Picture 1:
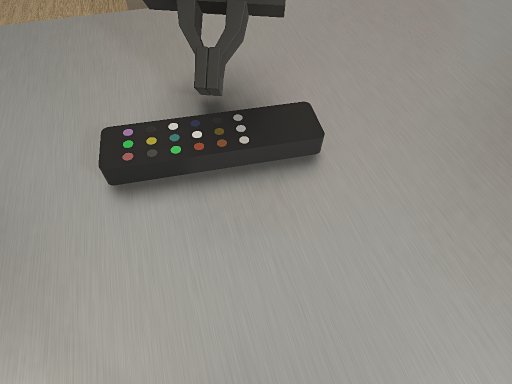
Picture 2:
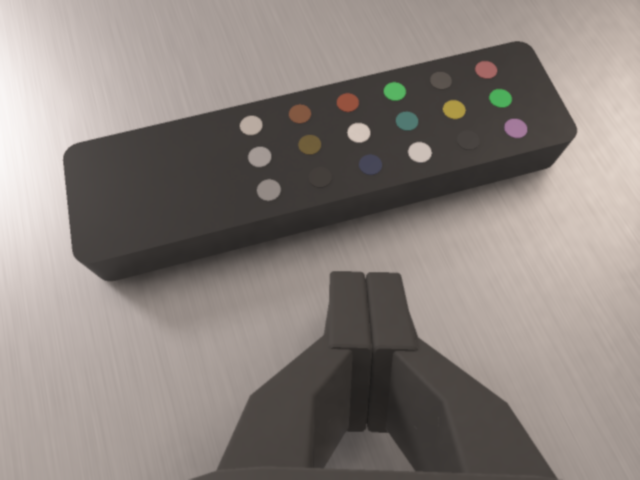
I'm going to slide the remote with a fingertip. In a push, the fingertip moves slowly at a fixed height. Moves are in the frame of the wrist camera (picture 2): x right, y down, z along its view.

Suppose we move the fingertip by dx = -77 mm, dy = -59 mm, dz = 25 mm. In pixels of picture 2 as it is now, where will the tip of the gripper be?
(125, 122)

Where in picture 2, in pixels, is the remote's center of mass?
(322, 156)

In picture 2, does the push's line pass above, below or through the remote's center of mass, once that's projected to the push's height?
Below it

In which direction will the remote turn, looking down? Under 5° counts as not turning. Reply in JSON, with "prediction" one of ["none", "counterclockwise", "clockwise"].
{"prediction": "clockwise"}
